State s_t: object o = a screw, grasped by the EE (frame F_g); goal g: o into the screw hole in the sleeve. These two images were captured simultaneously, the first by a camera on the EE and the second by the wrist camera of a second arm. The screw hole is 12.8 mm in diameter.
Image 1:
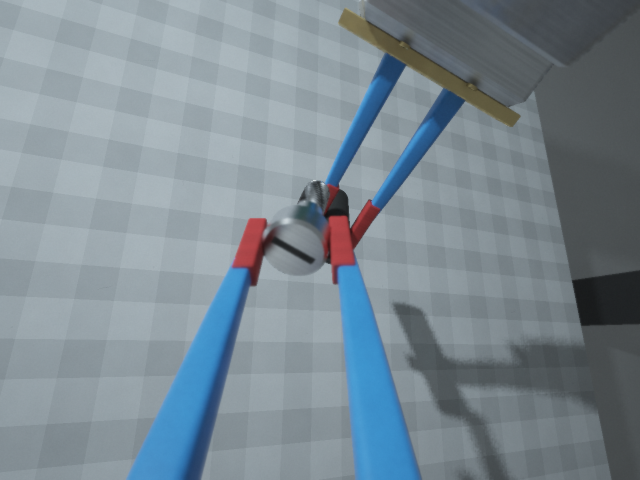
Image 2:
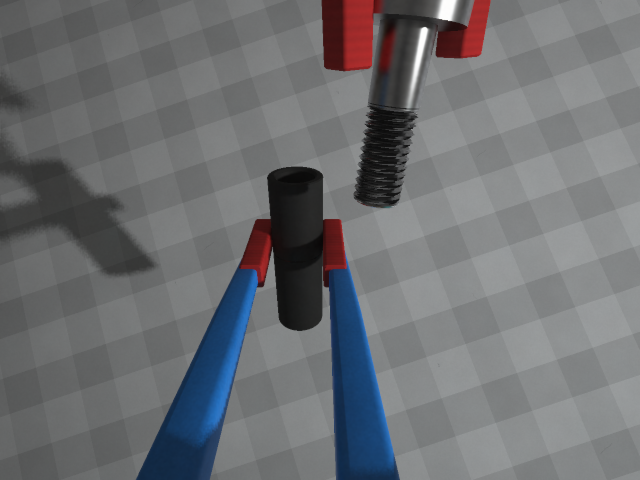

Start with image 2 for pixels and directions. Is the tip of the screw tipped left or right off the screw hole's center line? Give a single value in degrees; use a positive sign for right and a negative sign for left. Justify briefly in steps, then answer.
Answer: Tip at (375, 200)
30 mm back along its center line: (400, 69)
If it were straight, that would be at (387, 68)
The difference has a component of 13.7 px right
At about 4.74 px/mm, that's 13.7 / 4.74 = 2.9 mm
Its rear end leans asin(2.9 / 30) = 6° that way, so its tip points left
Final answer: -6

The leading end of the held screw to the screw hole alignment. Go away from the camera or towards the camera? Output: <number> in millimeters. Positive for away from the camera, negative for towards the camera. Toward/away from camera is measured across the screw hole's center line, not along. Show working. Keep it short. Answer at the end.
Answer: Image 2: tip at (375, 200), screw hole at (295, 175)
Image 1: tip at (317, 191), screw hole at (333, 250)
Let g be the gap along the axis, d the offset away from image 2's camera, and s the offset to the right in image 2
s ≈ 23.1 mm
In image 2 it looks -6.8 mm out along the axis: 0.94 g + 0.33 d - 0.04 s = -6.8
In image 1 it looks -26.6 mm out along the axis: 0.55 g + 0.73 d - 0.41 s = -26.6
Solving: g = 2.7 mm, d = -25.5 mm
Final answer: 25.5

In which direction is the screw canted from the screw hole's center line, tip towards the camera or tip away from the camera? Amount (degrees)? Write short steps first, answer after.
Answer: If it were straight, the screw would be seen about 67° from end-on
It's seen about 70° from end-on
Its rear end leans 70 - 67 = 3° away from the camera, so its tip points towards the camera
Final answer: towards, 3 deg

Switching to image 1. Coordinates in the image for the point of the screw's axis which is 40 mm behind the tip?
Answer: (299, 236)

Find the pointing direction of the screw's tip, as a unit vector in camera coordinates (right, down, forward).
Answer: [0.15, -0.51, 0.84]

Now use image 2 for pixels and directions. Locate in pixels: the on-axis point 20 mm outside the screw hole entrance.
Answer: (292, 110)

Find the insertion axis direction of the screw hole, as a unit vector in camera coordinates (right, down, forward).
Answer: [0.00, 0.86, 0.51]

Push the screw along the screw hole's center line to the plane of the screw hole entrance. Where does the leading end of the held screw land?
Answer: (374, 209)

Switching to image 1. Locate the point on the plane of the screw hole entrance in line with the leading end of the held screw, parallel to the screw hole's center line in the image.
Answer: (317, 189)
